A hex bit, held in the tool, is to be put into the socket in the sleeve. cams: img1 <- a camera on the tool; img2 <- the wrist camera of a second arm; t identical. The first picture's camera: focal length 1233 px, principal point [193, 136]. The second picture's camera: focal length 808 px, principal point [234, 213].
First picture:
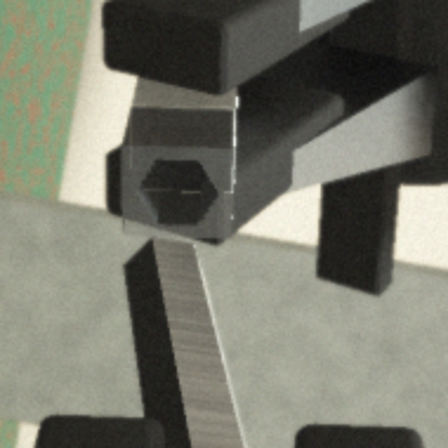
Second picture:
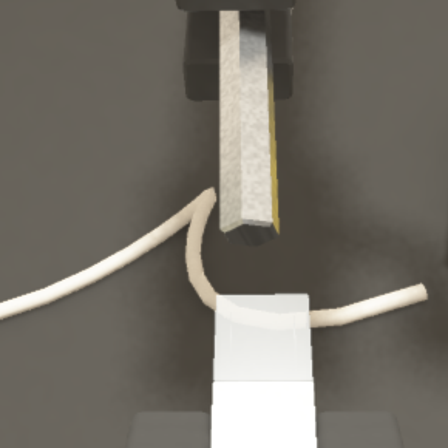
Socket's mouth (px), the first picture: [177, 192]
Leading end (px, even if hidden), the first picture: [163, 268]
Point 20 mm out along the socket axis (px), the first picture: [163, 305]
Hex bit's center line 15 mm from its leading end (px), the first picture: [183, 372]
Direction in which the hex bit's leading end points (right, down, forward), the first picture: [-0.12, -0.42, 0.90]
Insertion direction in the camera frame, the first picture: [0.04, -0.40, 0.91]
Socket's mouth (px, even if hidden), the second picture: [262, 320]
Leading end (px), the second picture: [250, 235]
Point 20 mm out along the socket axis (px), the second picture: [261, 179]
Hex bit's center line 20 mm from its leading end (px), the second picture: [247, 97]
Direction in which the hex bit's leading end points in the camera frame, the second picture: [0.01, 0.88, -0.48]
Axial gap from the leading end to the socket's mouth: 11.8 mm
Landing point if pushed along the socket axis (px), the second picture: [249, 323]
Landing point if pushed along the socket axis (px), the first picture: [171, 205]
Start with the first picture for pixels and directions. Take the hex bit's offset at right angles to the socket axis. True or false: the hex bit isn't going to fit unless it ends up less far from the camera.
True
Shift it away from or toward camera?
Toward
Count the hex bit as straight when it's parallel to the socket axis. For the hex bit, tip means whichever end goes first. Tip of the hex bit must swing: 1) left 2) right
2
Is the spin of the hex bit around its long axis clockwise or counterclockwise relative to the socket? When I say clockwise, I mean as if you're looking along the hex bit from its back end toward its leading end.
Clockwise
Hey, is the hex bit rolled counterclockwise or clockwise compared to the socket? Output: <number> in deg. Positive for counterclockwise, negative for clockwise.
-13
